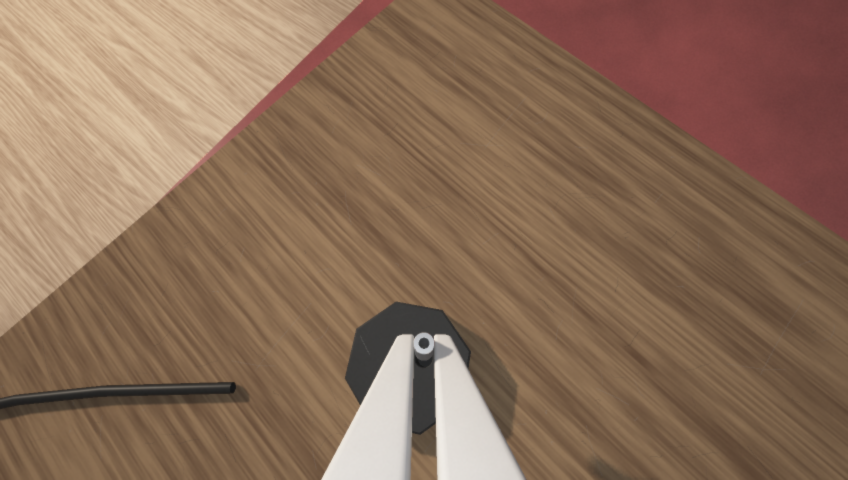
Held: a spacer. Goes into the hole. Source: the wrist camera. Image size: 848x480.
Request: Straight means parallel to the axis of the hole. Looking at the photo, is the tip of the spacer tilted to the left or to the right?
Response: To the left.
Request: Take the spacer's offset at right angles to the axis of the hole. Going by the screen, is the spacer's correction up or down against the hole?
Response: The correction is down on the screen.
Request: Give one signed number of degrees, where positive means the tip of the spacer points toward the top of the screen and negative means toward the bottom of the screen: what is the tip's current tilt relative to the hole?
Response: -6
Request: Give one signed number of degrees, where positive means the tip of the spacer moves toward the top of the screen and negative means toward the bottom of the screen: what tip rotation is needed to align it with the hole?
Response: 6
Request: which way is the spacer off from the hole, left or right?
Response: right
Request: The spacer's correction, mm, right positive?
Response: -2.8 mm
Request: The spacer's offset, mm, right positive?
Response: 2.8 mm
